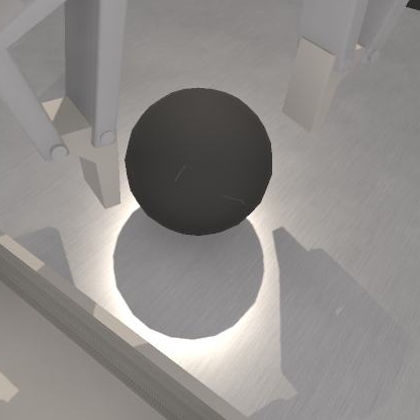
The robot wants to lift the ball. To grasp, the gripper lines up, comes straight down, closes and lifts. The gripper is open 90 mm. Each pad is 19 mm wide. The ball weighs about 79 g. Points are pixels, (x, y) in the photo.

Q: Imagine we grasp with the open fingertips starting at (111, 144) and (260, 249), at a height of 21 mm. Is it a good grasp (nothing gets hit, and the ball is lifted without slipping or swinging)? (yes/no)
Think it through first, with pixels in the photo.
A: Way in: clear.
The fingers overlap it by 42 mm from their tips.
Width at the pads: 62 mm
Once gripped, the pads press on it head-on.
Weight: about 79 g
Center of mass: (198, 162), 12 mm horizontally from the middle of where it's gripped
The pads can hold that.
Answer: yes
